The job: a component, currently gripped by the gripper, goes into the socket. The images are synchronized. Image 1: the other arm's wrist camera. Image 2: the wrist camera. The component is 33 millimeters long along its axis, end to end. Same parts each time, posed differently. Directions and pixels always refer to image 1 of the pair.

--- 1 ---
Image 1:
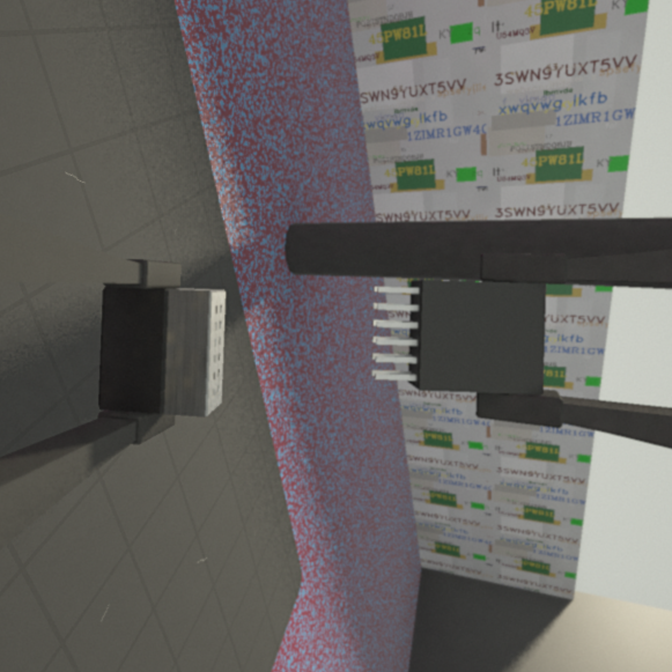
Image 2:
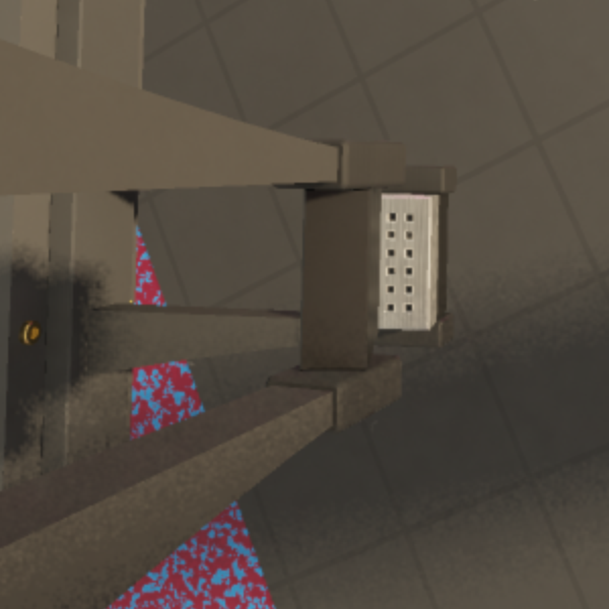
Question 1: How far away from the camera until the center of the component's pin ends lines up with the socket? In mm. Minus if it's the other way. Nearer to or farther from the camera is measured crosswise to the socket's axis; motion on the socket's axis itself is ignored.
0.9
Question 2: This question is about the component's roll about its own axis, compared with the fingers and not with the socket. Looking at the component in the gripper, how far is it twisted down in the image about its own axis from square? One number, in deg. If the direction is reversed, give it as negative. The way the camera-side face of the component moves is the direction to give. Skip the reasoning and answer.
0
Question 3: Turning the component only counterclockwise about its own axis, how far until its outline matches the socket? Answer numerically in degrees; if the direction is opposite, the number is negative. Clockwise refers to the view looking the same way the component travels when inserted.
0
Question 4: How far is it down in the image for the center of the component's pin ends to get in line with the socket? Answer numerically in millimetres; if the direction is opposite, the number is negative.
5.5
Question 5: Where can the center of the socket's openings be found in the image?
(217, 350)
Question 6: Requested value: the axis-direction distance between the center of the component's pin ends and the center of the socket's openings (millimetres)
33.1 mm

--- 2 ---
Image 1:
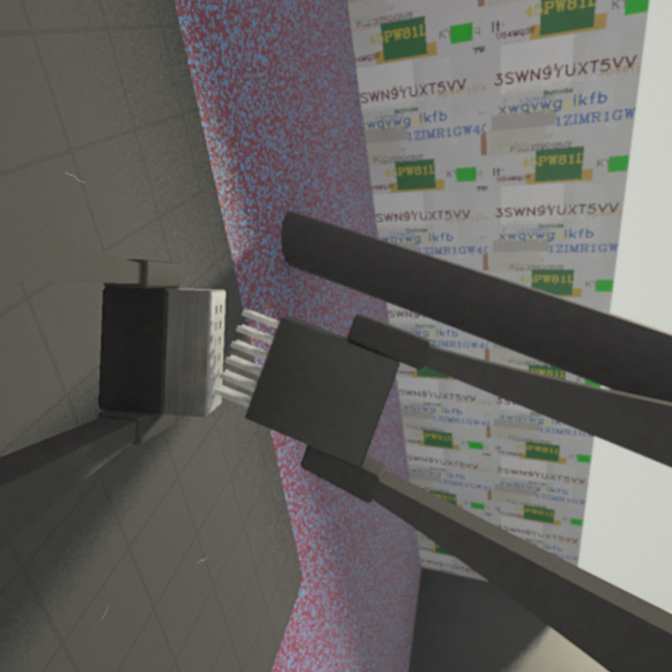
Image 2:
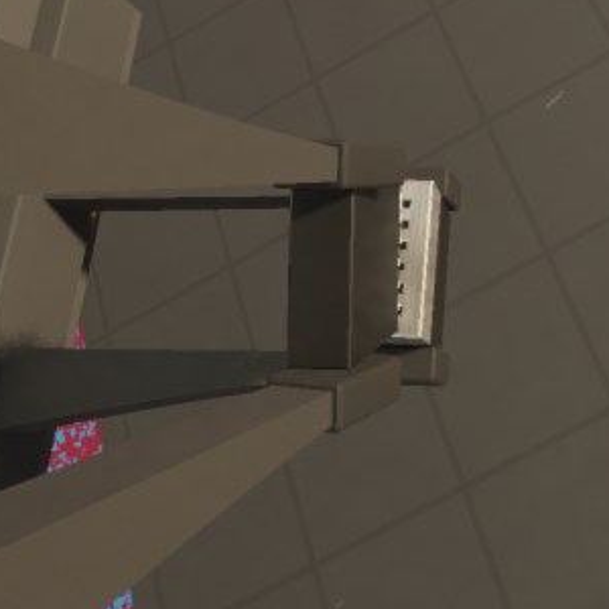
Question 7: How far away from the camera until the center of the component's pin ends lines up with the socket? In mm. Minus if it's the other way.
0.1
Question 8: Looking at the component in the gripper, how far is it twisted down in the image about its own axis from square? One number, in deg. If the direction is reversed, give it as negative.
0
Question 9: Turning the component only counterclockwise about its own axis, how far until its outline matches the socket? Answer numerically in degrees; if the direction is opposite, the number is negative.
0
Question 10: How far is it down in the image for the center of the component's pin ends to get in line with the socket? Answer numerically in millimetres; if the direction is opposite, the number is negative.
0.1
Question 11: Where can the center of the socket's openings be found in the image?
(217, 350)
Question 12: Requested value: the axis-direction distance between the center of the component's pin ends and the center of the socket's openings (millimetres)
3.1 mm

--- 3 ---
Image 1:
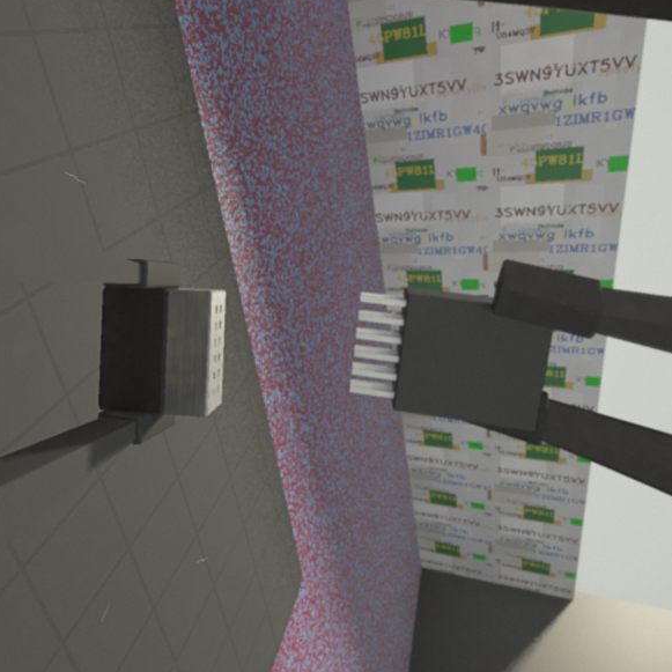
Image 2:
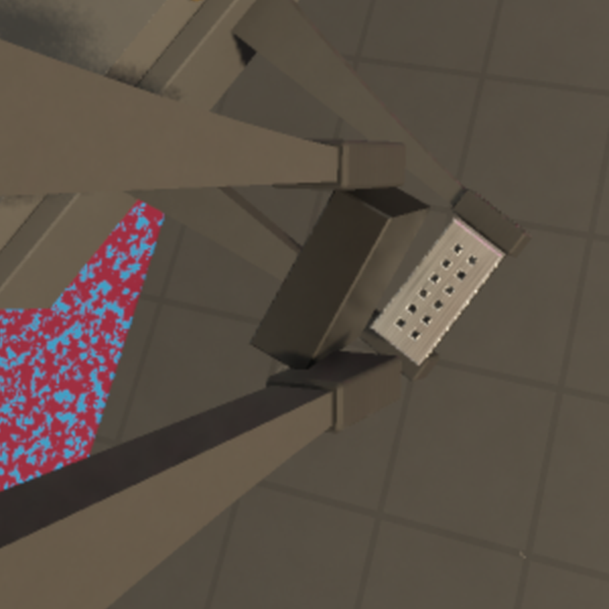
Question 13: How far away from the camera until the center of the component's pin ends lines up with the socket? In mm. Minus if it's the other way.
8.6
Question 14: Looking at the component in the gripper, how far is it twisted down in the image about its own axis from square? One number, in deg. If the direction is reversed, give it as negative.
-28
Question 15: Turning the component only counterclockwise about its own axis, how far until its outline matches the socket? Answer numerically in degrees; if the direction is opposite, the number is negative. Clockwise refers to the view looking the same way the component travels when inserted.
-8
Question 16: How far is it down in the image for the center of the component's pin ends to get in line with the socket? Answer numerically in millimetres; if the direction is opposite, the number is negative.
3.2
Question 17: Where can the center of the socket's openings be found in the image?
(217, 350)
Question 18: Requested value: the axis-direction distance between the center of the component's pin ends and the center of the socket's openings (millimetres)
29.2 mm

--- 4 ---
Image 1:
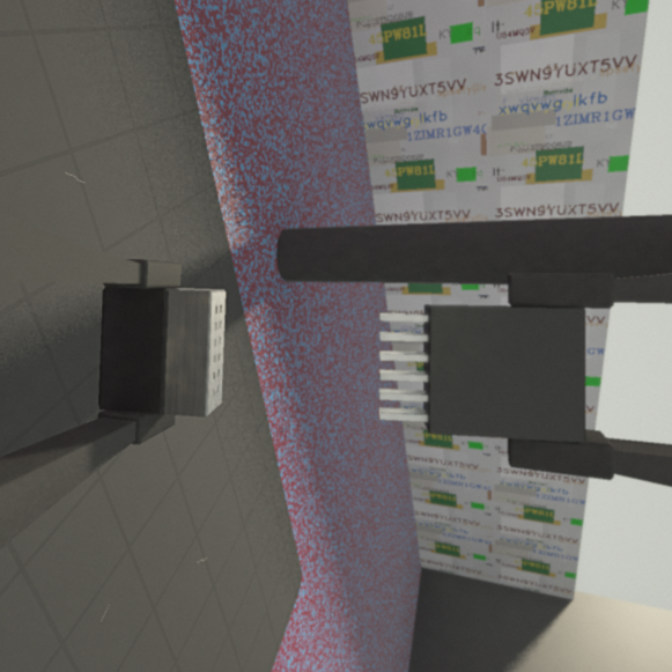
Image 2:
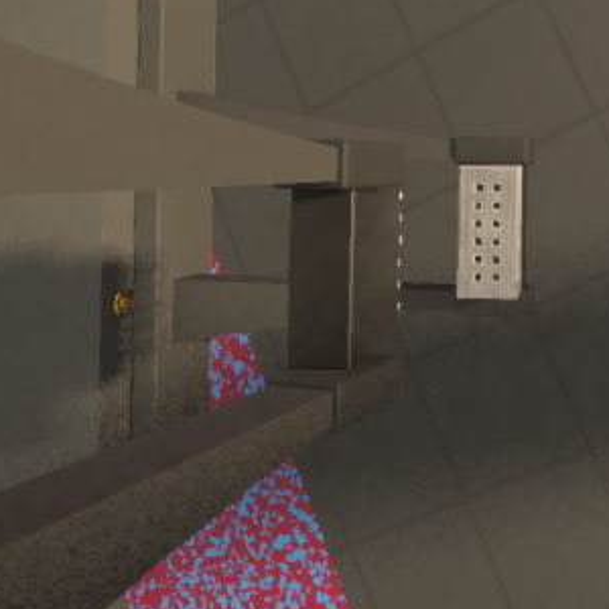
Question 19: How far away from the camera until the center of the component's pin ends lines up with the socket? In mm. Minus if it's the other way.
12.0
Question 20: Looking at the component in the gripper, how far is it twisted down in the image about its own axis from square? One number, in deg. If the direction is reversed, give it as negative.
0
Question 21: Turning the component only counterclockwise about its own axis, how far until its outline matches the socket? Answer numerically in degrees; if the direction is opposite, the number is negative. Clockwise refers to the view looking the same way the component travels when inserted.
0
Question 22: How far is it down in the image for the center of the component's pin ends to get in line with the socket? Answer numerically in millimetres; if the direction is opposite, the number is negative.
-1.1
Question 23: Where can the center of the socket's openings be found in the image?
(217, 350)
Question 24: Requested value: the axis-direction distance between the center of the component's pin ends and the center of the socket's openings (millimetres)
33.8 mm
